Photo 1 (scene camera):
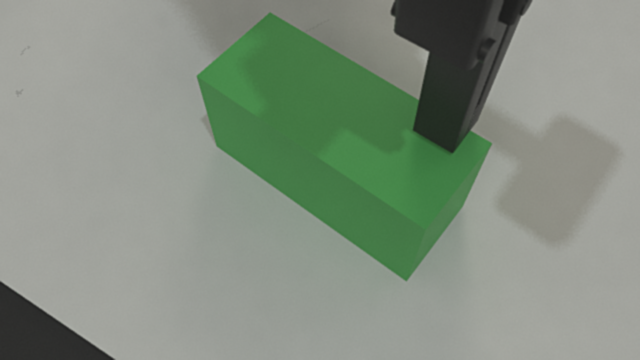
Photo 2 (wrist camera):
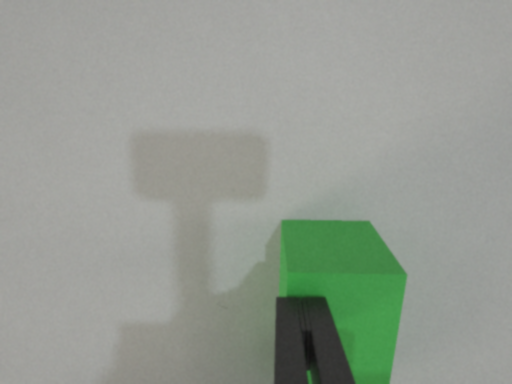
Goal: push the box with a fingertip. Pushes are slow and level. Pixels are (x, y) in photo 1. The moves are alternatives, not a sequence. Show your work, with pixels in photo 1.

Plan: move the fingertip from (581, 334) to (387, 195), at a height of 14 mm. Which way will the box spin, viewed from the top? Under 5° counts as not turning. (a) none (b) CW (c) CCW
Center of mass: (337, 145)
Looking along the push, its line passes 1 mm left of the center of mass.
That leaves almost no lever to turn it.
Answer: a

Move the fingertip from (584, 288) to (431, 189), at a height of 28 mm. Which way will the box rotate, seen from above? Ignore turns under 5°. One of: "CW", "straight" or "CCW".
Center of mass: (337, 145)
The line of the push goes through the center of mass.
That leaves almost no lever to turn it.
Answer: straight

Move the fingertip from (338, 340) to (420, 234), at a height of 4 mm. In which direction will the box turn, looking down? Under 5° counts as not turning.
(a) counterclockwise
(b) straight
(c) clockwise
Center of mass: (337, 145)
Looking along the push, its line passes 37 mm right of the center of mass.
Pushing on the right turns it counterclockwise.
Answer: a

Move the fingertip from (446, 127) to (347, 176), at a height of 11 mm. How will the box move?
Center of mass: (337, 145)
Looking along the push, its line passes 8 mm left of the center of mass.
Pushing on the left turns it clockwise.
Answer: It slides, and turns clockwise by about 30° (seen from above).

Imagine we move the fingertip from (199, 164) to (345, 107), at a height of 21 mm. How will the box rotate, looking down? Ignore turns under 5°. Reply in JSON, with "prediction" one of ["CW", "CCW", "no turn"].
Center of mass: (337, 145)
Looking along the push, its line passes 11 mm left of the center of mass.
Pushing on the left turns it clockwise.
Answer: {"prediction": "CW"}

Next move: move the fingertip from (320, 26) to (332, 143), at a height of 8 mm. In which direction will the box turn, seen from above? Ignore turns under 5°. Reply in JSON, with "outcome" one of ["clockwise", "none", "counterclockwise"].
Center of mass: (337, 145)
Looking along the push, its line passes 1 mm right of the center of mass.
The fingertip meets that side 43° from head-on, so it slides along it, and the force ends up right of the center of mass.
That turns it counterclockwise.
Answer: {"outcome": "counterclockwise"}
